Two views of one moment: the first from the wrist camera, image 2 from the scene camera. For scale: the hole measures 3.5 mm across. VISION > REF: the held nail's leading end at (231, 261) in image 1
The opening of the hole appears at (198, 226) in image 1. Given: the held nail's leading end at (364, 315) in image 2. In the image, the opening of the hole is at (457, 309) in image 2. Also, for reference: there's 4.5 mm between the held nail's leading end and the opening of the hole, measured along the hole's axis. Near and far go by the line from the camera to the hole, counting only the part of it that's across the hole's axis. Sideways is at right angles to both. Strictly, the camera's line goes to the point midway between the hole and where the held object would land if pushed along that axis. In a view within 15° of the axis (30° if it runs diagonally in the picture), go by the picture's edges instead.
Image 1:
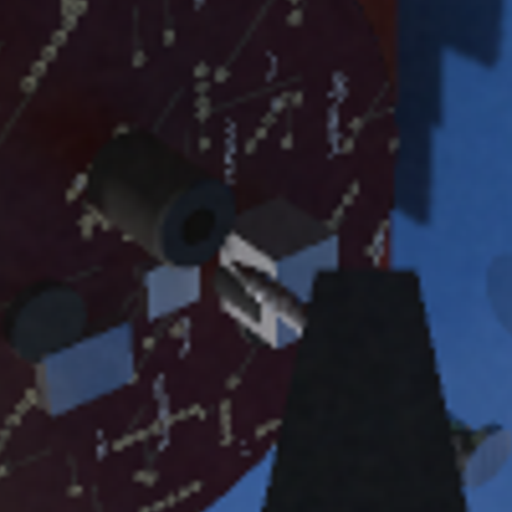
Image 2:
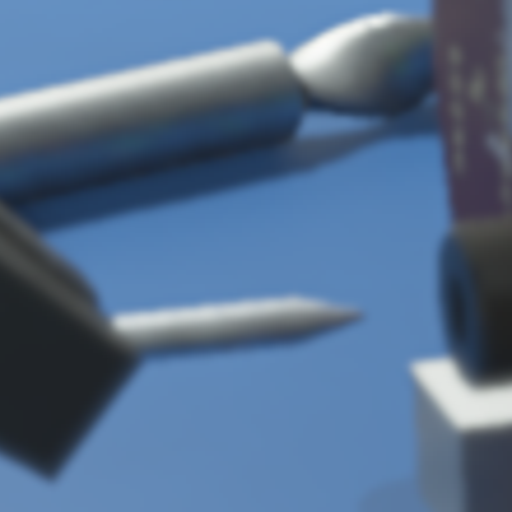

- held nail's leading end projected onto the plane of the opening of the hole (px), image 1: (199, 237)

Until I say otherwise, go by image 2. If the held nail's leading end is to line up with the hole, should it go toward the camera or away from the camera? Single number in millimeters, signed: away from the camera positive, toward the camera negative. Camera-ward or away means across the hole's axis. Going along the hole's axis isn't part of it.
-1
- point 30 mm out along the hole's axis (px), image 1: (450, 404)
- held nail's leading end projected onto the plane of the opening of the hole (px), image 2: (451, 304)
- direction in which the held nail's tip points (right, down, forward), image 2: [0.99, -0.11, 0.06]
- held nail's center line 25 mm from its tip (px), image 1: (445, 427)
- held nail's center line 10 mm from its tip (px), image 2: (165, 337)

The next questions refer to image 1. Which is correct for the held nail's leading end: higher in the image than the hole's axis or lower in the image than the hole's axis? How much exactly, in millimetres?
lower, 1 mm

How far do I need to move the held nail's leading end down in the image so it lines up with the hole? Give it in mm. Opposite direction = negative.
-1
